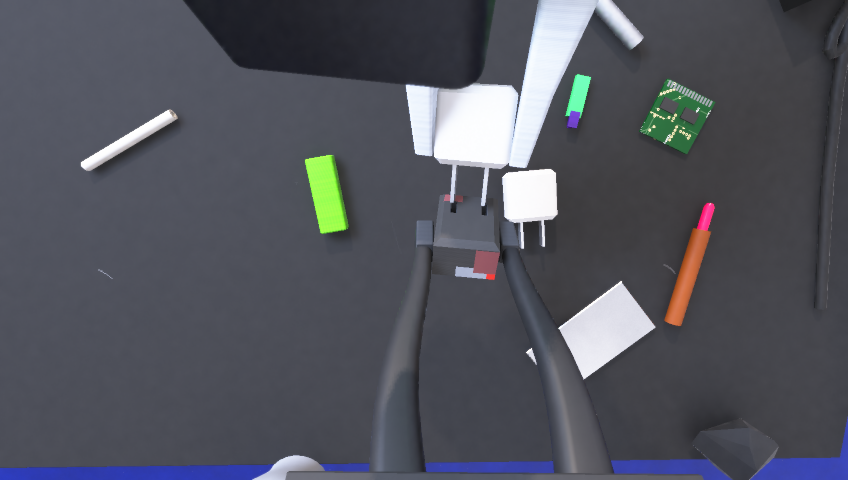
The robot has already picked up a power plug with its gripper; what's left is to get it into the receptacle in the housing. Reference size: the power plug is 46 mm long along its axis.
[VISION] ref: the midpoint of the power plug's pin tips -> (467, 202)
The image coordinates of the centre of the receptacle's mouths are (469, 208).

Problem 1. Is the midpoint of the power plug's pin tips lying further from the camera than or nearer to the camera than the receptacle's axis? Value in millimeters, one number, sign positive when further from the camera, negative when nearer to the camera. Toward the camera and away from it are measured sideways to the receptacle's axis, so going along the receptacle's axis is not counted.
1.9
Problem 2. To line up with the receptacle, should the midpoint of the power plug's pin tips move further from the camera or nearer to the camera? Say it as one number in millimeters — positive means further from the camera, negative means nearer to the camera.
-1.9
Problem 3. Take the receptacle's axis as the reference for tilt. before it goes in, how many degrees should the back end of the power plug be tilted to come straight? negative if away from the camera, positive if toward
+19°
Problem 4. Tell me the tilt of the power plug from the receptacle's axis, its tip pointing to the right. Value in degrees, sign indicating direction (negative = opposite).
1
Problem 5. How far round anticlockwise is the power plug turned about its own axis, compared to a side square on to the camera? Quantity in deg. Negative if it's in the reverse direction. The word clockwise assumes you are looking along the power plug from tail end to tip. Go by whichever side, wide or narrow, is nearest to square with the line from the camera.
-4
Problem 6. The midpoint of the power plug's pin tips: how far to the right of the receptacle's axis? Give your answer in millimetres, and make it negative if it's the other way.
-0.8
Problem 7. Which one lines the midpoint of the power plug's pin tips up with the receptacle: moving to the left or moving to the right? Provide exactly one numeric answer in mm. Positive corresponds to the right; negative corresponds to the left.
0.8
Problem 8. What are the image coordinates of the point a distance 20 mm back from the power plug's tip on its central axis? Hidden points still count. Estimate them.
(472, 154)
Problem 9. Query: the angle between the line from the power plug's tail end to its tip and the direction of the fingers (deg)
19
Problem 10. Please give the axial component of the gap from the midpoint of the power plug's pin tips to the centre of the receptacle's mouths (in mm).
1.3
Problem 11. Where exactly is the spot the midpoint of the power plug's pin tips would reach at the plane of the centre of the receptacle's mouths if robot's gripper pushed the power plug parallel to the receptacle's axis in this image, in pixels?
(467, 204)
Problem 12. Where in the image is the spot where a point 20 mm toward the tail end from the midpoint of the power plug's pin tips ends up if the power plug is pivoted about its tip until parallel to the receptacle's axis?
(472, 161)
